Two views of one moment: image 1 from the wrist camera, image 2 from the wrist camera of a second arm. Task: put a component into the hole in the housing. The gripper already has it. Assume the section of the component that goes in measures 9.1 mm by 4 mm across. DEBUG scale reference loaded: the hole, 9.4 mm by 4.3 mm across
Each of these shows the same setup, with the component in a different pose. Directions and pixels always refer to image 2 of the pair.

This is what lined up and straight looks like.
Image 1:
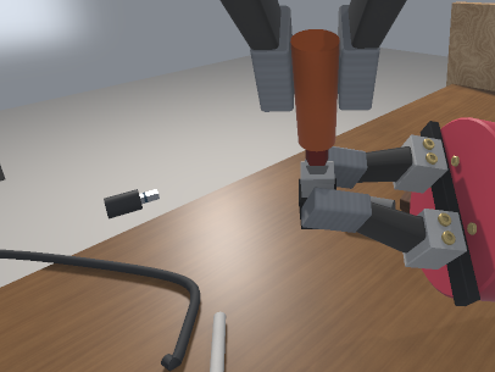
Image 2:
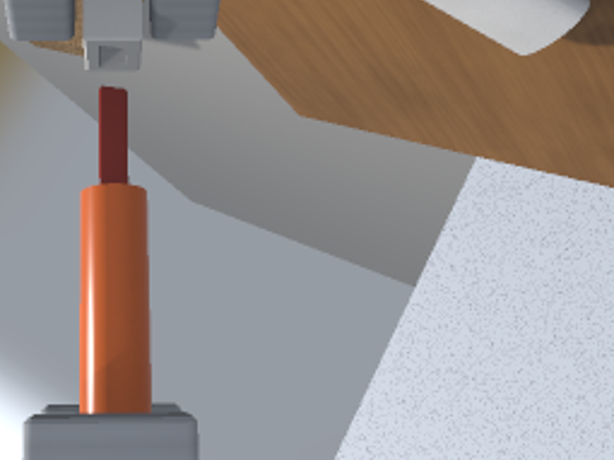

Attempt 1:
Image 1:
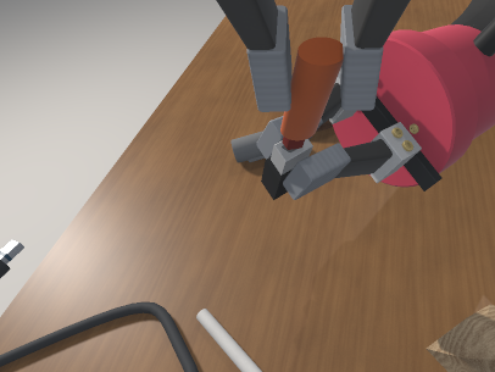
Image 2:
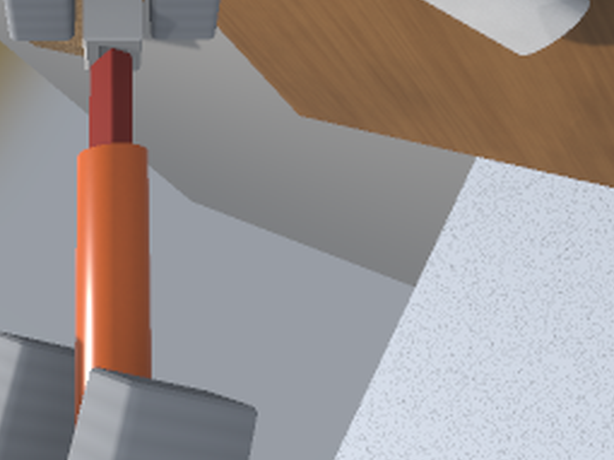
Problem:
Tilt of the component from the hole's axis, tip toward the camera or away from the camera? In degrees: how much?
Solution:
0.4° toward
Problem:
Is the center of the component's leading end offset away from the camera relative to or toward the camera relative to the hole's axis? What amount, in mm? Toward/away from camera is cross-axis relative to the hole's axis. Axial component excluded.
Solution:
0.0 mm
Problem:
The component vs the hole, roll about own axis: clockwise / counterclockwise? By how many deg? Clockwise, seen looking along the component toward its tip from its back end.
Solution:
22.5° clockwise

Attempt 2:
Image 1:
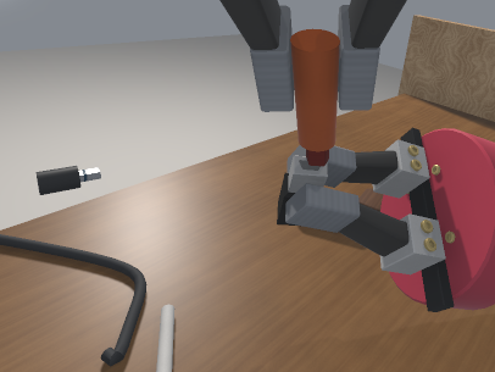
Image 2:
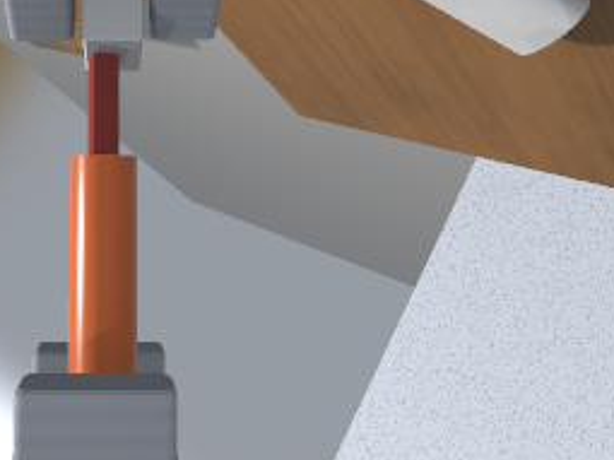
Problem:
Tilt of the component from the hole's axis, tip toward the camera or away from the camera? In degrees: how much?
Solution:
10.8° toward
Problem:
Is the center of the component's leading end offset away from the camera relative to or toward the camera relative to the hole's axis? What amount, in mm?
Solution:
2.5 mm toward
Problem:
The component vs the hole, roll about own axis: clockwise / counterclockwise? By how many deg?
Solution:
6.1° clockwise
